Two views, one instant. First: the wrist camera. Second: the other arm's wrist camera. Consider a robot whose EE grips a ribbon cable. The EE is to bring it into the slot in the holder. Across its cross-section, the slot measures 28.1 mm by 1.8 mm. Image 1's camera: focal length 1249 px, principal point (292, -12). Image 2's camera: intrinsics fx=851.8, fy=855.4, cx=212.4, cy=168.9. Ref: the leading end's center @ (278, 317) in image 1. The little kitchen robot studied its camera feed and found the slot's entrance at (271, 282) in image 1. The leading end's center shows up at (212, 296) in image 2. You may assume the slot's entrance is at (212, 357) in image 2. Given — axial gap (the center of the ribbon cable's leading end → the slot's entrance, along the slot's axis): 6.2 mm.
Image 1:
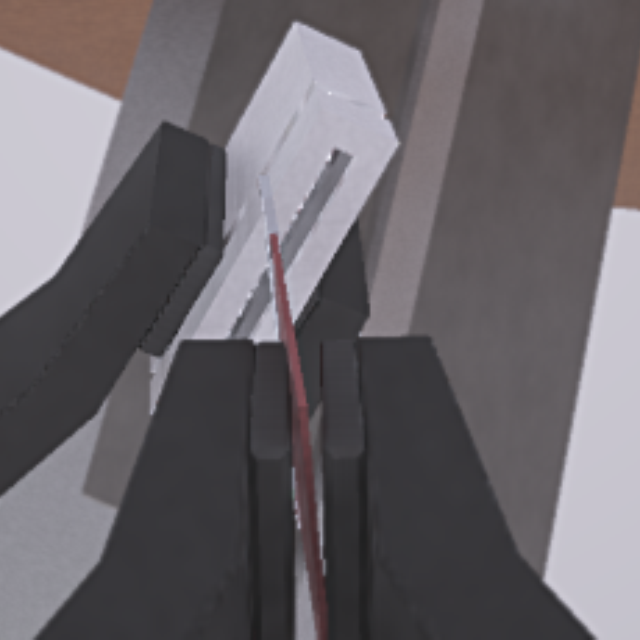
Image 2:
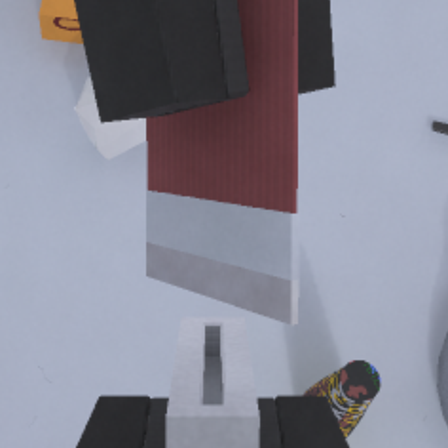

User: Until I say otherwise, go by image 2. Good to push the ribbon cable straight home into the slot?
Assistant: No. Turn the ribbon cable 33° clockwise, as seen from its rear end. Then guide it straight in.
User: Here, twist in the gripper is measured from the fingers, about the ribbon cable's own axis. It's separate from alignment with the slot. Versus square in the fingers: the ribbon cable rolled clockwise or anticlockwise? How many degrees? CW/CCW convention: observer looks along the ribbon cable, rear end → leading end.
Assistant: 4° anticlockwise
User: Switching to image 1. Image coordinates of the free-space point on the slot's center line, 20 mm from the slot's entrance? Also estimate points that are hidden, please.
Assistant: (292, 420)
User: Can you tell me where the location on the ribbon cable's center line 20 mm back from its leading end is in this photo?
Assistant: (302, 471)
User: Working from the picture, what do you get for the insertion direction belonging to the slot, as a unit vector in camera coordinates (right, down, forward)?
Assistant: [-0.10, -0.30, 0.95]
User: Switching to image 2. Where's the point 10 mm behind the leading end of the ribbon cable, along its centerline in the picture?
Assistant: (212, 200)
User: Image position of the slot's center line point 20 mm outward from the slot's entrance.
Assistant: (212, 163)
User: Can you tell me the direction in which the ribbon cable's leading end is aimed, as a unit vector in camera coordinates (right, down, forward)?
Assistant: [0.00, 1.00, 0.07]
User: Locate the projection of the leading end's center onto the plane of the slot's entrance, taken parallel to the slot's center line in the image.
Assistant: (212, 356)
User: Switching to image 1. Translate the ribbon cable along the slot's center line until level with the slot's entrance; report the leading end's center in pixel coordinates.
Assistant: (272, 279)
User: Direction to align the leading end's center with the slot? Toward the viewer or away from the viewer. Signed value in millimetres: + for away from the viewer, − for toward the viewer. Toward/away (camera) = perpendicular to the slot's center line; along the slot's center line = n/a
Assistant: 0
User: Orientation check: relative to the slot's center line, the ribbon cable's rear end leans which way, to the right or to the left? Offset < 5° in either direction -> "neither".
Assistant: neither
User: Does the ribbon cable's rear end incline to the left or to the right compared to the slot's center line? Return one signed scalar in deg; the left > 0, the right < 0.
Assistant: 0
